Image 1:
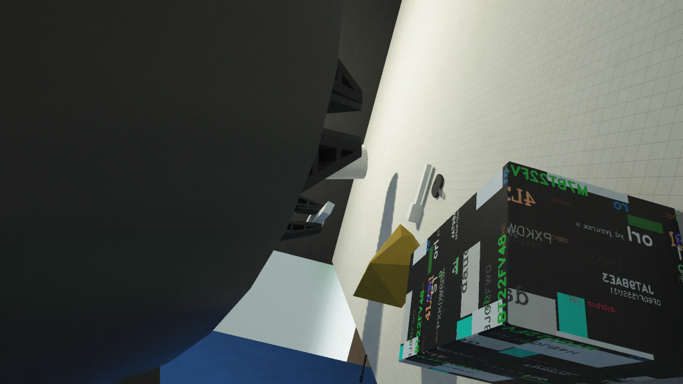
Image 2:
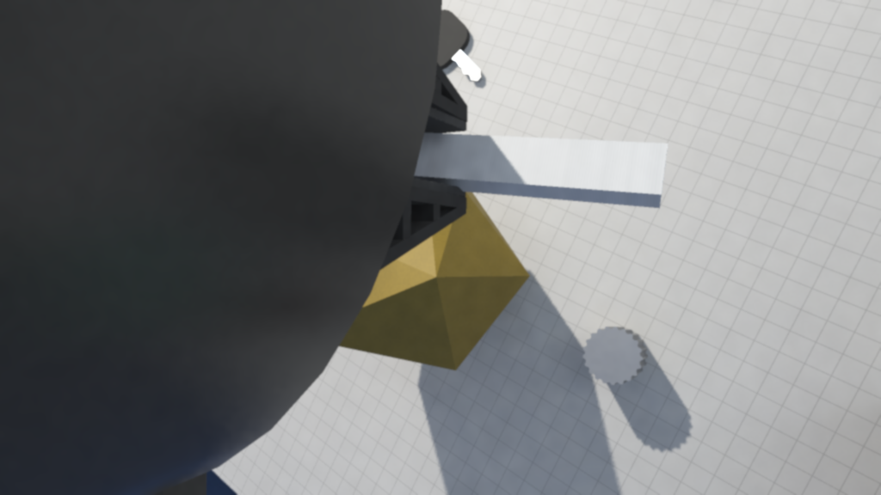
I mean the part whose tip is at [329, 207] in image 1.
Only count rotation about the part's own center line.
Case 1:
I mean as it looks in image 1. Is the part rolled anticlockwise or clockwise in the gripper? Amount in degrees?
20° clockwise

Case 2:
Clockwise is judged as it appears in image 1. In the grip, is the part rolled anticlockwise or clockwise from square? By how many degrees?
20° clockwise

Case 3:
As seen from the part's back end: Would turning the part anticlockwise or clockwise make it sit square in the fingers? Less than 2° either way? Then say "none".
clockwise

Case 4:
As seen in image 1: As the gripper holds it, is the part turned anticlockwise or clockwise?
clockwise
